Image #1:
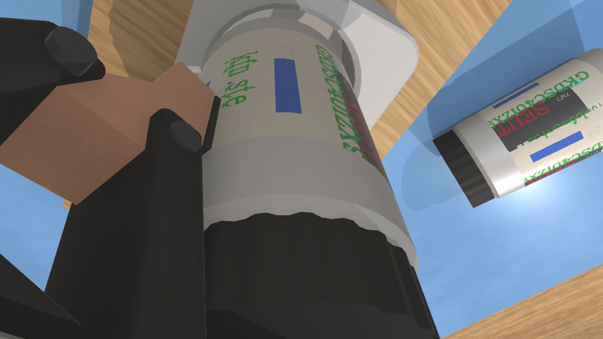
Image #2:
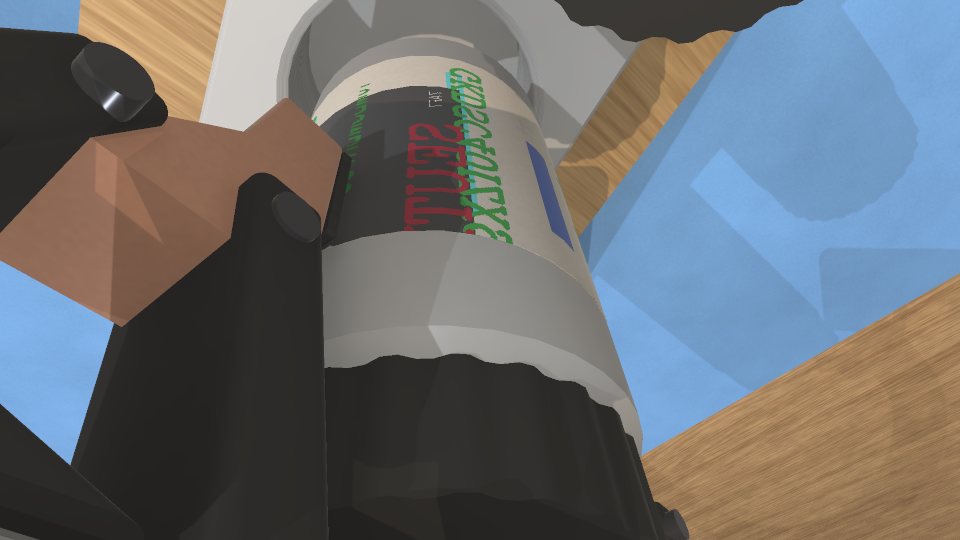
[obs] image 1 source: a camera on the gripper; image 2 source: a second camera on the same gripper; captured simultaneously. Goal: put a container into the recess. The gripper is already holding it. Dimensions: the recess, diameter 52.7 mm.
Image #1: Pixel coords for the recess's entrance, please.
(282, 88)

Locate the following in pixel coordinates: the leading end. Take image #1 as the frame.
(274, 89)

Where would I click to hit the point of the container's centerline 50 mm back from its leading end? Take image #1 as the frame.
(278, 194)

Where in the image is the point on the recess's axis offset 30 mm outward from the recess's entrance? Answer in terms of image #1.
(285, 136)

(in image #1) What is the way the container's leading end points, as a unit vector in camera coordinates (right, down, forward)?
[-0.07, -0.64, 0.76]

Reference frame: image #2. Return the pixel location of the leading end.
(427, 149)

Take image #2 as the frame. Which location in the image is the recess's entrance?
(413, 114)

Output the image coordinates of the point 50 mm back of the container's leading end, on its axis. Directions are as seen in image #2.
(427, 319)

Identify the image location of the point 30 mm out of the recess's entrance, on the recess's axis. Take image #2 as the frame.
(410, 188)

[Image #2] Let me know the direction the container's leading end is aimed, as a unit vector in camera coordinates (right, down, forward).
[-0.07, -0.64, 0.76]

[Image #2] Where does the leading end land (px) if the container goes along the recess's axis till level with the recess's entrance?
(427, 131)

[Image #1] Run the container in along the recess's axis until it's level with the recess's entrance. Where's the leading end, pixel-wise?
(274, 77)

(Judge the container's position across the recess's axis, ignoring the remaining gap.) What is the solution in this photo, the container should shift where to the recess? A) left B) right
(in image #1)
B

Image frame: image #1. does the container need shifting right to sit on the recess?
yes

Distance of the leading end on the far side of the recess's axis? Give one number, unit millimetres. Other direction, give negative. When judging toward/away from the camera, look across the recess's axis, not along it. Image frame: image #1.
-4

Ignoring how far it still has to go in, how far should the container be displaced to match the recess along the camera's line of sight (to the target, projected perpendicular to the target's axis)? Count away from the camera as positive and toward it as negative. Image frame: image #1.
+4 mm
